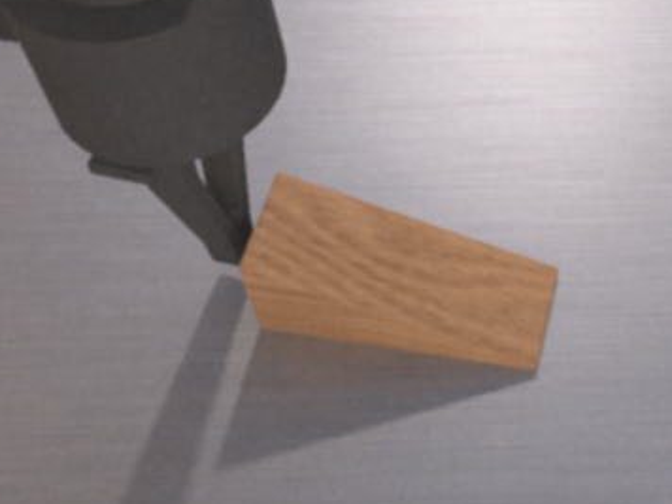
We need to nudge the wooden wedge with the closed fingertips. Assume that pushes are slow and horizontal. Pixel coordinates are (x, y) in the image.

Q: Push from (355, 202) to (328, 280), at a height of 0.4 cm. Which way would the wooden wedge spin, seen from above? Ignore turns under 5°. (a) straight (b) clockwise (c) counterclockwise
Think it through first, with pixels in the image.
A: In the image, it goes mostly down.
The center of mass is at (367, 274). Projected to the push's height, it's at (370, 288).
The push's line passes left of the center of mass.
Pushing down, left of the center of mass, turns it counterclockwise.
Answer: c
